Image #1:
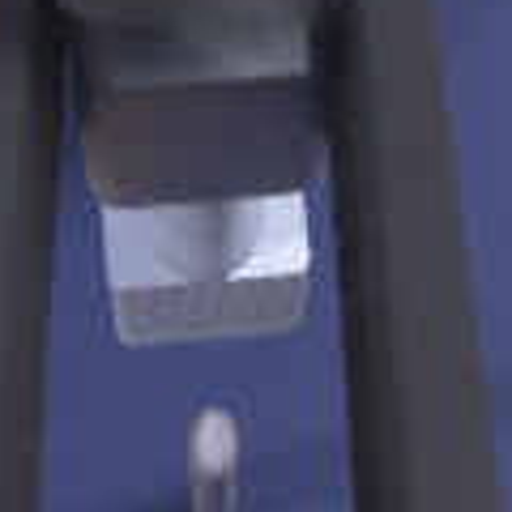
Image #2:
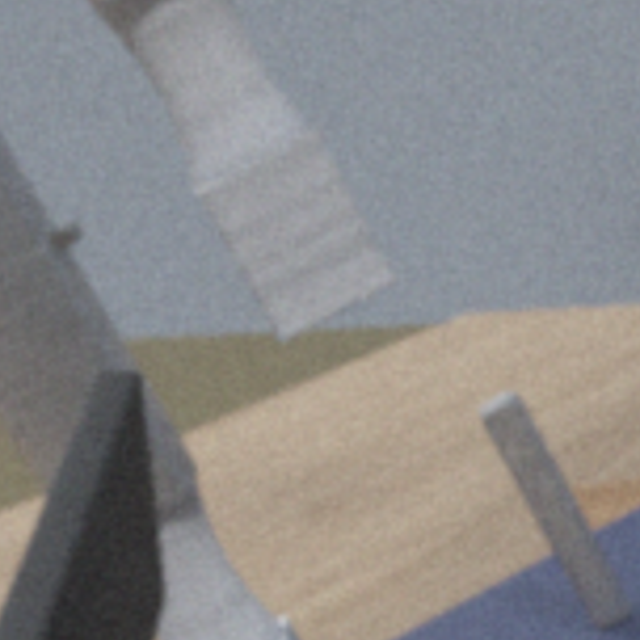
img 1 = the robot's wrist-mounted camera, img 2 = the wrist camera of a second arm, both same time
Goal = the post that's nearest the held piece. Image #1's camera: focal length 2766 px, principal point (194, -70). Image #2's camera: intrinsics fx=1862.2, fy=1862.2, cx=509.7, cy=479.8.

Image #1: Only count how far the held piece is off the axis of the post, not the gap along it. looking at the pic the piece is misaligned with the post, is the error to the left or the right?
to the left
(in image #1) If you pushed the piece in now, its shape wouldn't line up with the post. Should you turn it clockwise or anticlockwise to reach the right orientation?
Turn it clockwise.
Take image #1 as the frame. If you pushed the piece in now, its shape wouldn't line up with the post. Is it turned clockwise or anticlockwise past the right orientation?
It's turned anticlockwise past it.
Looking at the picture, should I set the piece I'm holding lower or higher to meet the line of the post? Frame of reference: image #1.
lower
